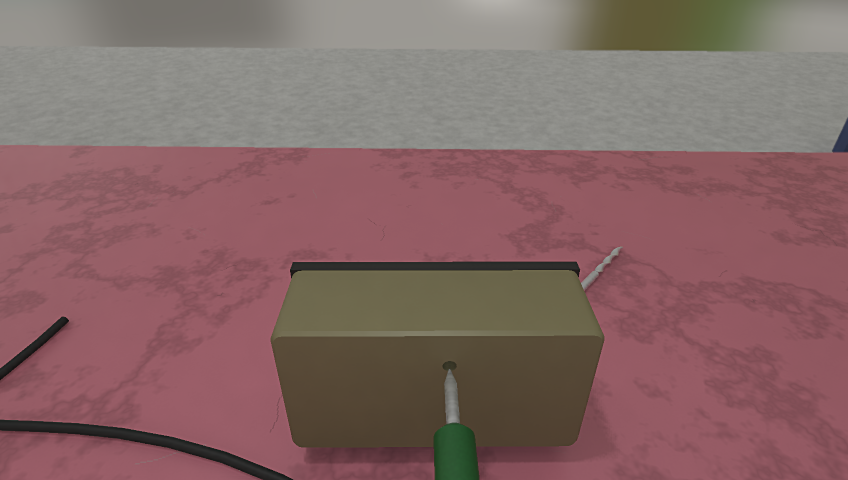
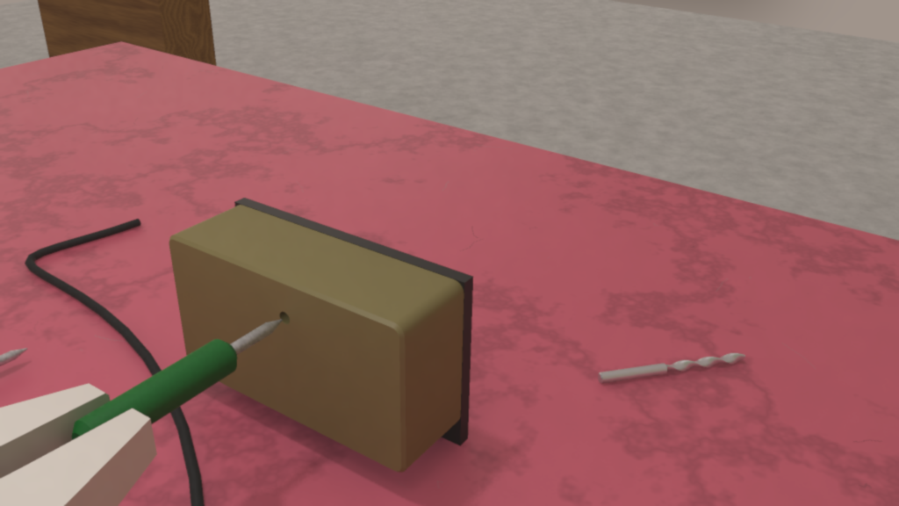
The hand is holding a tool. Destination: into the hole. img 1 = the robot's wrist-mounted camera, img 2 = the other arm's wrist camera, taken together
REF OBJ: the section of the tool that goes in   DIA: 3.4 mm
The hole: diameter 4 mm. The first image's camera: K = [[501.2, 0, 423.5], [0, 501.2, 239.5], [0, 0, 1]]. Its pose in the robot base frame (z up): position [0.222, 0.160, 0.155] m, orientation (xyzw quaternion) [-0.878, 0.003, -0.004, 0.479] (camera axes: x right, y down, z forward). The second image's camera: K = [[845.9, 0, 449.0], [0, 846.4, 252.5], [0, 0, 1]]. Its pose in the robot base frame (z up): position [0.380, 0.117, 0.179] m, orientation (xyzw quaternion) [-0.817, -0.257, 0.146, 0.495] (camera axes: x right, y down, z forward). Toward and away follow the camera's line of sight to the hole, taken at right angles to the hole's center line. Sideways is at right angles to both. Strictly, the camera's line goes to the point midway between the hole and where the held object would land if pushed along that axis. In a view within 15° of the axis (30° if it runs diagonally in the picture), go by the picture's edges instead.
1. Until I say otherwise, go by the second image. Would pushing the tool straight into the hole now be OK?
Yes. It's lined up and straight, so push it straight in.
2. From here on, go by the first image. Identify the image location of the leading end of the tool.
[449, 369]
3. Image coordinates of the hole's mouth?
[449, 366]
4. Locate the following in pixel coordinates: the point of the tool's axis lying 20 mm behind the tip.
[453, 432]
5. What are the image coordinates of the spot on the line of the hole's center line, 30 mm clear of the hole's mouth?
[456, 465]
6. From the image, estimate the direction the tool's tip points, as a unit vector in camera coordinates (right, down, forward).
[-0.01, -0.54, 0.84]
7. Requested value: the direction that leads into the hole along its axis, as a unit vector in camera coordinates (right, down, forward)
[-0.01, -0.54, 0.84]
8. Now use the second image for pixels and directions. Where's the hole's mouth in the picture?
[284, 317]
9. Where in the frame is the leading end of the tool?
[281, 320]
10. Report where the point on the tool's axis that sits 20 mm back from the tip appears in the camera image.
[227, 353]
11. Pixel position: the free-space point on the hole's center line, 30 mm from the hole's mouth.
[201, 369]
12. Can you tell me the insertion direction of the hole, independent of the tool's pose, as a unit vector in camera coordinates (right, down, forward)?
[0.56, -0.38, 0.73]
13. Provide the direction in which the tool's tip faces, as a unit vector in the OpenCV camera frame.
[0.56, -0.38, 0.73]
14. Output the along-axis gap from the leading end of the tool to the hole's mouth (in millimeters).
1.1
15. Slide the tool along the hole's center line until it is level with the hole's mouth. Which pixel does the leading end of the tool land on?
[284, 318]
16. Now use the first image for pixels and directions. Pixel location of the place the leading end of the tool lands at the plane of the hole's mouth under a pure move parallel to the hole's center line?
[449, 366]
